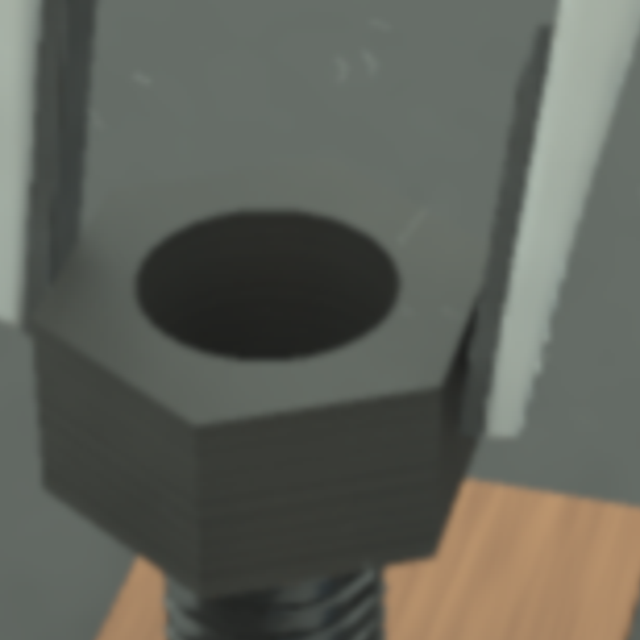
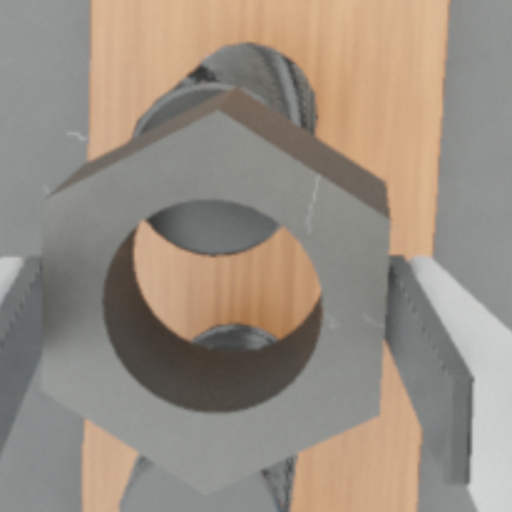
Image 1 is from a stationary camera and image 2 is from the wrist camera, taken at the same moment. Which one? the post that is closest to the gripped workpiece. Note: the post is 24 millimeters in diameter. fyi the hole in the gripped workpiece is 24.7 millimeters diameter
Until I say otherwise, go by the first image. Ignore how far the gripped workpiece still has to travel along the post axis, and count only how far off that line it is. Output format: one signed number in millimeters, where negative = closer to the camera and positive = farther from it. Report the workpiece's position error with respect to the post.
-10.6
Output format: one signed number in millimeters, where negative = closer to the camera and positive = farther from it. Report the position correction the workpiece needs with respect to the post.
10.6
